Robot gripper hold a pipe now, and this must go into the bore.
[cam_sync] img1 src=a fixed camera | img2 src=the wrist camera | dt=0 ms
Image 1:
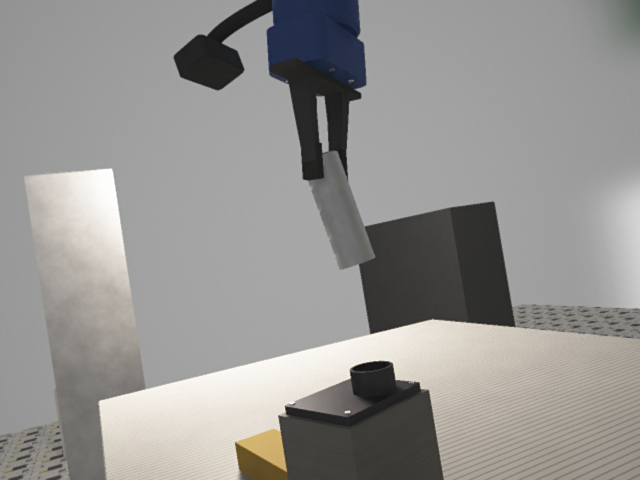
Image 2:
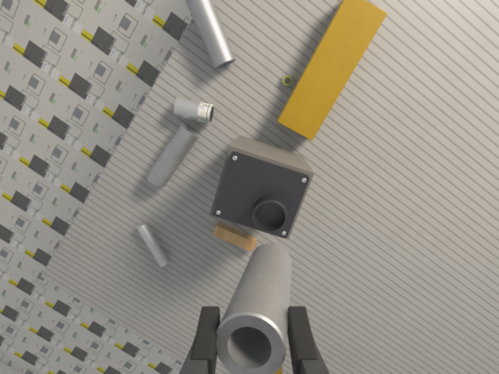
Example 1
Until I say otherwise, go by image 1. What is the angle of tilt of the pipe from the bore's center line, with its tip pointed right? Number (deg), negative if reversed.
10

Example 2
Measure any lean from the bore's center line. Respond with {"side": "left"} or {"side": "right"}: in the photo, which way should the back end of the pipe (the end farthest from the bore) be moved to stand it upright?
{"side": "right"}

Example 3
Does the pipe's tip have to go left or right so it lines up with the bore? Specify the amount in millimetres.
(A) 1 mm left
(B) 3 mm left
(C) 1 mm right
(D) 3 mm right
B

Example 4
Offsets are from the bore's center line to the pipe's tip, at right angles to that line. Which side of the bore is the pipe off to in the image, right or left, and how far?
Right, 3 mm

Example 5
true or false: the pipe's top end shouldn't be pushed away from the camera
false

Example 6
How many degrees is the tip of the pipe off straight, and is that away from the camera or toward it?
2°, away from the camera
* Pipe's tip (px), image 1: (357, 263)
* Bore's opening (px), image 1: (371, 366)
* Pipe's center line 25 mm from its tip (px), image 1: (347, 235)
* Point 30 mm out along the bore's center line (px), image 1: (365, 330)
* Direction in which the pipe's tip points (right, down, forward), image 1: [0.34, 0.94, 0.00]
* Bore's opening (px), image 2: (269, 217)
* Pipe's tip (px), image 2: (270, 263)
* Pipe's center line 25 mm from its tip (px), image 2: (266, 277)
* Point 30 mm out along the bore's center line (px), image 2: (269, 229)
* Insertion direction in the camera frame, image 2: [0.06, -0.27, 0.96]
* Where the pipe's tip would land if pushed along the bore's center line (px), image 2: (270, 219)
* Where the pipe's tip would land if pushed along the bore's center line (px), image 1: (374, 366)
